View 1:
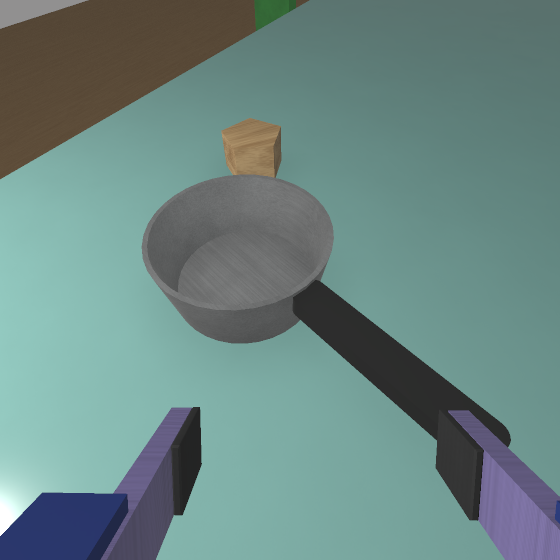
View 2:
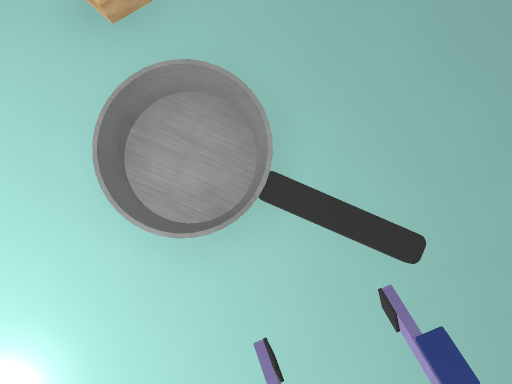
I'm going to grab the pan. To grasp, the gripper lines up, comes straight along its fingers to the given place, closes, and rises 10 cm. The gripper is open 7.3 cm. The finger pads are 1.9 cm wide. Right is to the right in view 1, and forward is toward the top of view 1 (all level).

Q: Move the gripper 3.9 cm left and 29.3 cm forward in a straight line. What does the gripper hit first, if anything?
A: Nothing
